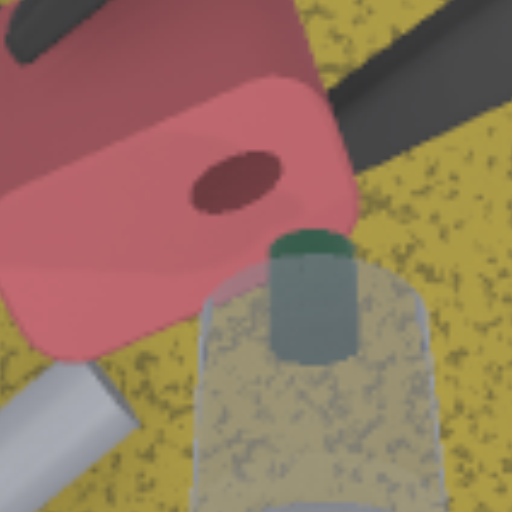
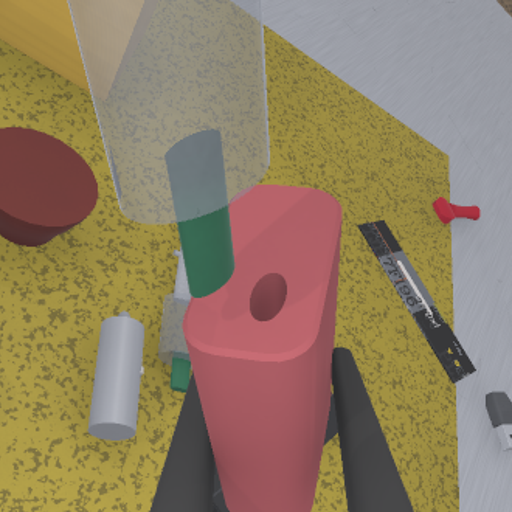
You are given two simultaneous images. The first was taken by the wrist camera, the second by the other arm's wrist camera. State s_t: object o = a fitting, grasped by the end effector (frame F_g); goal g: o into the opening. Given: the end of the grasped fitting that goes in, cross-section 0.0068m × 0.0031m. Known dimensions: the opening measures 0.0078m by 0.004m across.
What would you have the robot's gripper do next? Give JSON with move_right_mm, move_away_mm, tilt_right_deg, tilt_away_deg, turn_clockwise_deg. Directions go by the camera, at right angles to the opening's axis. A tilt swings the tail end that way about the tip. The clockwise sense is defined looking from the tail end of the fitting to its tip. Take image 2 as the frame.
{"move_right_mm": 5.7, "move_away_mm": 2.2, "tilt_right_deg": -1, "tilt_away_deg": -7, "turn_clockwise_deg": -20}
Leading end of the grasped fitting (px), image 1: [311, 247]
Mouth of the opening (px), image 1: [236, 182]
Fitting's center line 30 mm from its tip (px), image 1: [318, 472]
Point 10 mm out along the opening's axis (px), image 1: [248, 236]
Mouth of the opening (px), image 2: [268, 296]
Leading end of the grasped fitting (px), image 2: [213, 280]
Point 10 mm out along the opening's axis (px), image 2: [263, 224]
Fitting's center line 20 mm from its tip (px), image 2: [183, 73]
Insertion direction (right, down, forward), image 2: [0.03, 0.61, 0.80]
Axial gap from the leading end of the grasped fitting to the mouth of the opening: 5.4 mm
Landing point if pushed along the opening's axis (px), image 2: [218, 316]
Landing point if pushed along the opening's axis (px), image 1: [303, 218]

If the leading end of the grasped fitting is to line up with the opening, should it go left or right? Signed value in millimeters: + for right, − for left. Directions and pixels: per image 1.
-4.5

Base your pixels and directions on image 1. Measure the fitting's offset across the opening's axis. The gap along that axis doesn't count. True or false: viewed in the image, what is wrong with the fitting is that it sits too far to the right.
True

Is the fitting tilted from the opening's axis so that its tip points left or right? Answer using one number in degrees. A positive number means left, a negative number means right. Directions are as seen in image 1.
-7.0

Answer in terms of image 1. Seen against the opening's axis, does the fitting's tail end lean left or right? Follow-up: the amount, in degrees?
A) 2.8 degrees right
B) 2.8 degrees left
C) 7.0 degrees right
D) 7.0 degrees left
D
